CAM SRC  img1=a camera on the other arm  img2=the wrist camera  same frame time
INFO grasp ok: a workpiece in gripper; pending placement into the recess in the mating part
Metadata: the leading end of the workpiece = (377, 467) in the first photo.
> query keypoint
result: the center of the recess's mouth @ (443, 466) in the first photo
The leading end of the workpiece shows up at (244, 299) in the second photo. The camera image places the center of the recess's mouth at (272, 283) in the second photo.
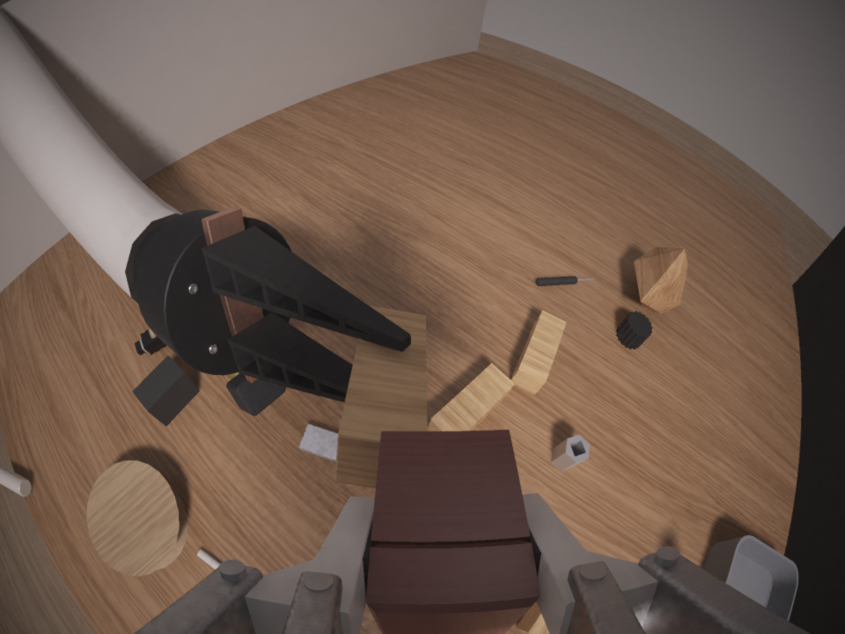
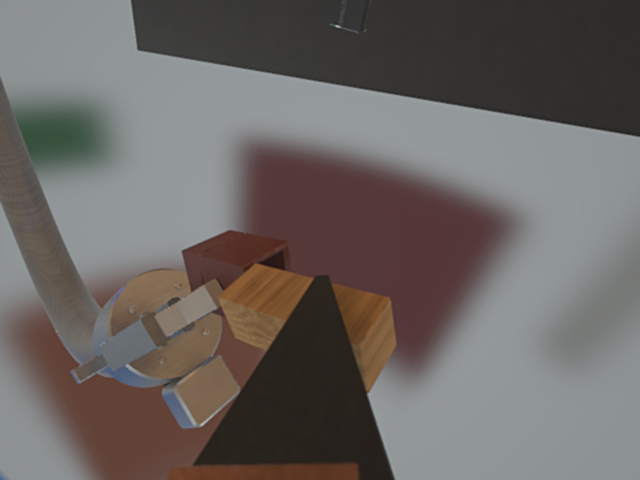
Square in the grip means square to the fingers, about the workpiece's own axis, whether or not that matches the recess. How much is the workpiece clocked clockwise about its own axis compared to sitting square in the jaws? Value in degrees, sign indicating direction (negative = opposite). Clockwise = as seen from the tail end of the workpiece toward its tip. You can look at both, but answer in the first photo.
-11.7
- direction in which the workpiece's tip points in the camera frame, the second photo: [-0.82, -0.15, 0.56]
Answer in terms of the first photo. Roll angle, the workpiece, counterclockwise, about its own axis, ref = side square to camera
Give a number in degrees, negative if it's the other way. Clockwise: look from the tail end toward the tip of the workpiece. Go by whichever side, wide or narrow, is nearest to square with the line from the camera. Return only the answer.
3.7
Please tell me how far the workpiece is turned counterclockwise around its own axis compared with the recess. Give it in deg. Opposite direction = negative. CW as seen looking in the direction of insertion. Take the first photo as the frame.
11.7
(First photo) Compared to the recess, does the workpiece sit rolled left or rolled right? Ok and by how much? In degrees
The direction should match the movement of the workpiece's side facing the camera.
right, 11.7 degrees
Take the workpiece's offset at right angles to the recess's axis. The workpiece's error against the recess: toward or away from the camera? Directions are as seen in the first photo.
Away
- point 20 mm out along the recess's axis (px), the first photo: (440, 414)
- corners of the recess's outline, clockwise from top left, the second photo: (250, 271), (285, 250), (291, 294), (258, 318)
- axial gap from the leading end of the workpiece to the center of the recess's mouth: 0 mm
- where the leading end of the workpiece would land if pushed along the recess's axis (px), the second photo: (244, 299)
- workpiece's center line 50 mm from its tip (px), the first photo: (389, 356)
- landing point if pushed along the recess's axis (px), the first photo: (377, 468)
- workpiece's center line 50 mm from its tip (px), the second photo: (343, 333)
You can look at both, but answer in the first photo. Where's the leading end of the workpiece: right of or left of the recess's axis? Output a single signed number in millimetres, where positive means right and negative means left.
-18
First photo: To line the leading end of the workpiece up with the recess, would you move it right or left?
right
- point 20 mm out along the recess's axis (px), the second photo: (306, 293)
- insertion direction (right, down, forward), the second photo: [-0.82, -0.15, 0.56]
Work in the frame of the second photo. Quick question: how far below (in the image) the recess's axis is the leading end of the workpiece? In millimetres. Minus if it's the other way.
10
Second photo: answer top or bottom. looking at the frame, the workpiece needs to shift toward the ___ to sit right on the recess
top
